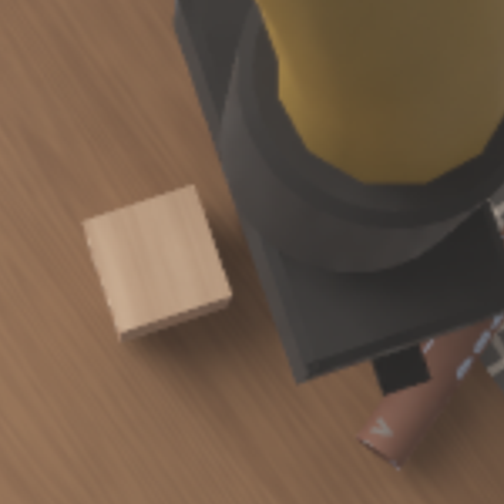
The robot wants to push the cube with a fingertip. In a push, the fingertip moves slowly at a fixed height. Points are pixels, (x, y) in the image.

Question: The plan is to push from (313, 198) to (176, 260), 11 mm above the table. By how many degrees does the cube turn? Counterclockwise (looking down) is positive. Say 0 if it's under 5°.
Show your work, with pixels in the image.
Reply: In the image, it goes mostly left.
The center of mass is at (156, 265).
The push's line passes through the center of mass.
Pushing left, through the center of mass, slides it with almost no turn.
Answer: 0
